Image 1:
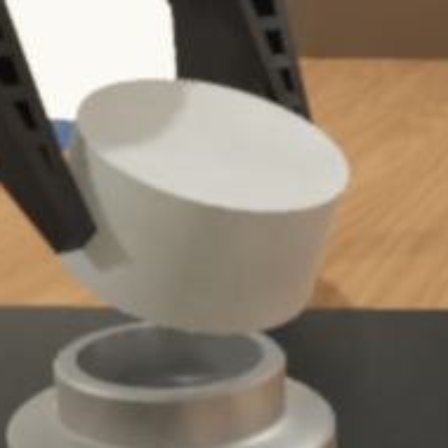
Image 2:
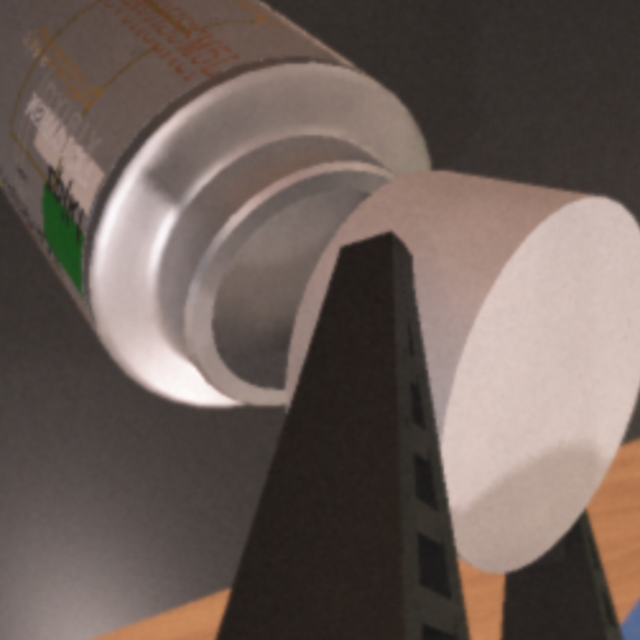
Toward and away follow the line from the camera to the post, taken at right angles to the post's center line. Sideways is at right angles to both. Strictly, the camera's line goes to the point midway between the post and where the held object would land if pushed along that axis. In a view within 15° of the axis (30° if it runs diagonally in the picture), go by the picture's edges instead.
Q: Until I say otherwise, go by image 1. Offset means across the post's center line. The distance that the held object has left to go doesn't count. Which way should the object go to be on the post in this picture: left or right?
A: left
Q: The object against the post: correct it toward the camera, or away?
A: away
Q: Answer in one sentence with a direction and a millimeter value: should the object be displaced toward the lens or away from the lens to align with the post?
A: It should be displaced 3.7 mm away from the lens.
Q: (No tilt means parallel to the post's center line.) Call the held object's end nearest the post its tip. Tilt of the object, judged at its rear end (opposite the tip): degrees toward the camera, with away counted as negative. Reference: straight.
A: 16°
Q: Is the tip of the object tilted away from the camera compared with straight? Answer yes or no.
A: yes
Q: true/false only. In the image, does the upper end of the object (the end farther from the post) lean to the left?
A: false
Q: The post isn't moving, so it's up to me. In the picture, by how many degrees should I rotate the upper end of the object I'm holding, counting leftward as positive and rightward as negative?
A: 14°
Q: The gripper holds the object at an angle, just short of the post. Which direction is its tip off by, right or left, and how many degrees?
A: Left, 14 degrees
